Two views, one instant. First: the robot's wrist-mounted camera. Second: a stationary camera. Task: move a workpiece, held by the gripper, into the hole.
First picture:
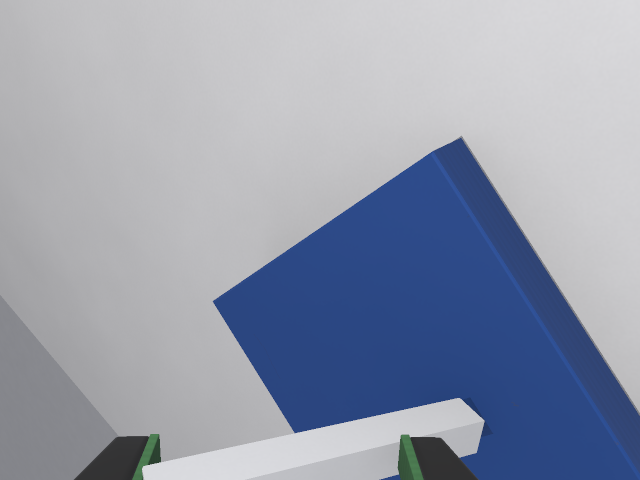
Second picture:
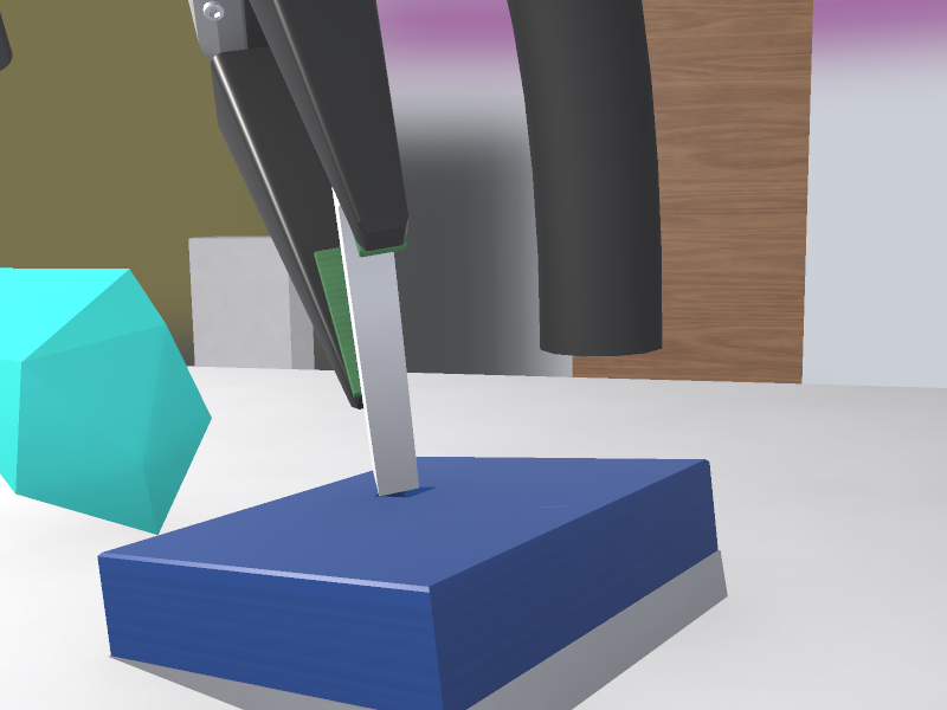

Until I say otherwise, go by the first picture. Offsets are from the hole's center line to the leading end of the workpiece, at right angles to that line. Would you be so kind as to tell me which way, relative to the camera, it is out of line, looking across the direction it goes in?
Toward the camera
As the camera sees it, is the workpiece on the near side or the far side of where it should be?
the near side
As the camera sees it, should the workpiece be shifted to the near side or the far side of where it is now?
the far side
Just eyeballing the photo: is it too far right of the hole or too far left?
It's too far right.
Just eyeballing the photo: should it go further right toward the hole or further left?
It should go further left.
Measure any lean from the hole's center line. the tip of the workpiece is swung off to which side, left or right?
right
